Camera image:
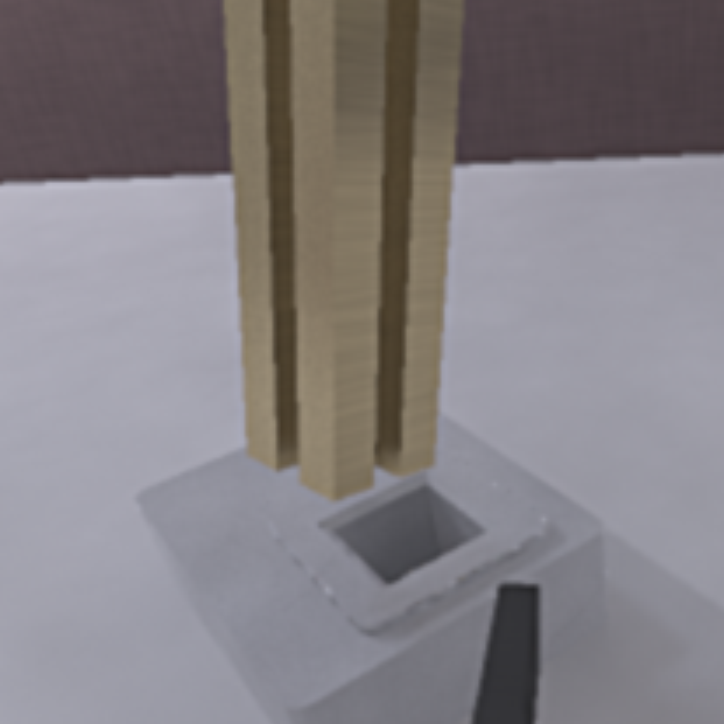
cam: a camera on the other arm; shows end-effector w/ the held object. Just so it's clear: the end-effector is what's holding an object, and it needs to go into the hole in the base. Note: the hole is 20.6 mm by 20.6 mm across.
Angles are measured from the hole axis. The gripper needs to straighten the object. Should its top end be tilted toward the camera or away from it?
toward
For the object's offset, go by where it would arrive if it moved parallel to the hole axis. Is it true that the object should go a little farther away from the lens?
Yes
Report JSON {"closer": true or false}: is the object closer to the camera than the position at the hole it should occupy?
{"closer": true}
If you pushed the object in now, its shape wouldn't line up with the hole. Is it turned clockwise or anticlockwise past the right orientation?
It's turned anticlockwise past it.
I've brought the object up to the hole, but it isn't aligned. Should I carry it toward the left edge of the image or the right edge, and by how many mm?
The right edge, 8 mm
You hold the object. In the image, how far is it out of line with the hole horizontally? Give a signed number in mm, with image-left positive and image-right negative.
+8 mm
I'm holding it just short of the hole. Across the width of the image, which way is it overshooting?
To the left.
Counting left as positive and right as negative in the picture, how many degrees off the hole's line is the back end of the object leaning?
-14°
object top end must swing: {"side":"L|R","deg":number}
{"side":"L","deg":14}
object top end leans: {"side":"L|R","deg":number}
{"side":"R","deg":14}
